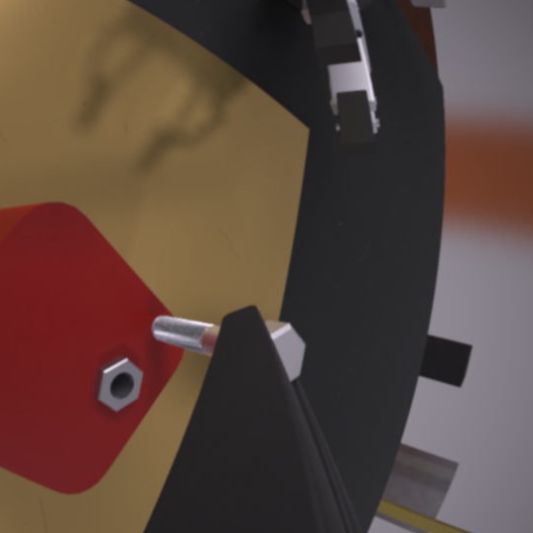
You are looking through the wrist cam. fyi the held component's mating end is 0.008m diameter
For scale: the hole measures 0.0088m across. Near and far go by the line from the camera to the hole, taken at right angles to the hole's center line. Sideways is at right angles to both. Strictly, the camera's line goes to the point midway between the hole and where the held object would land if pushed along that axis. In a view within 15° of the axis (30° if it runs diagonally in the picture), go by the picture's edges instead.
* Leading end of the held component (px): (162, 327)
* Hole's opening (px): (122, 385)
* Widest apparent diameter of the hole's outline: 29 px
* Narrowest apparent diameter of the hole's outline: 22 px
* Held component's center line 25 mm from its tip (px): (211, 340)
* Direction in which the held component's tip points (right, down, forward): [-0.55, -0.09, 0.83]
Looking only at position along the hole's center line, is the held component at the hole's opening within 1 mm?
Yes
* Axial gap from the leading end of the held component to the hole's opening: 0.9 mm
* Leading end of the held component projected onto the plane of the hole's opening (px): (160, 327)
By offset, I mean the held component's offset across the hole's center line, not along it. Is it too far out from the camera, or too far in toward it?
Too far out from the camera, 4.0 mm.
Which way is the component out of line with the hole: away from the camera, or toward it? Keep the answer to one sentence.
It is out of line away from the camera.
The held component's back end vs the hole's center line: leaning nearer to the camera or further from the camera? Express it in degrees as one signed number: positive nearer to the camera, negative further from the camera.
12
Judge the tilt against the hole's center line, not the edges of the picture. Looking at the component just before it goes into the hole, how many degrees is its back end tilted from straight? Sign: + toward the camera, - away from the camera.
+12°
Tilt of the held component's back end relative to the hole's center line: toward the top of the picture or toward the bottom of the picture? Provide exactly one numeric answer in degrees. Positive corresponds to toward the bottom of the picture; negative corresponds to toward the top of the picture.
-1
